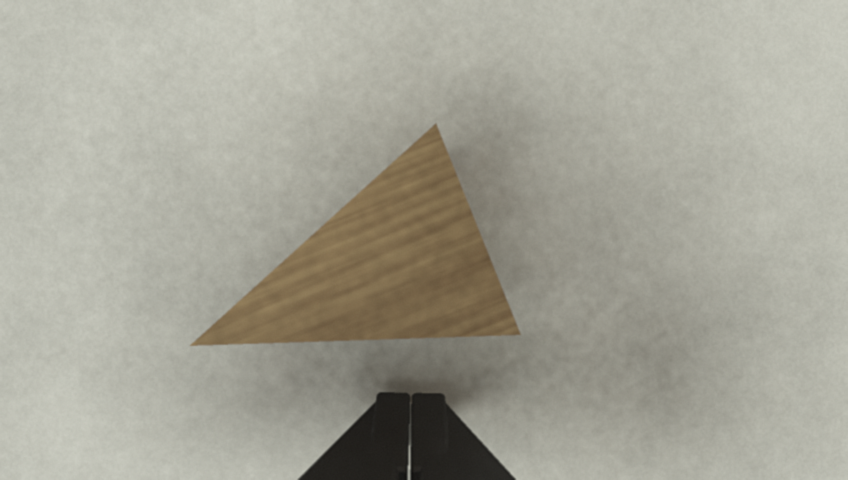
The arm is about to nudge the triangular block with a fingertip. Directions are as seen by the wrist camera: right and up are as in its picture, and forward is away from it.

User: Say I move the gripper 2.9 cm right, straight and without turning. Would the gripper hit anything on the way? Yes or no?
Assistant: No

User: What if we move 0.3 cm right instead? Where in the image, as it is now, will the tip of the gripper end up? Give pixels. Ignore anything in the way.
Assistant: (427, 419)

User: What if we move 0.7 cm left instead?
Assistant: (375, 419)
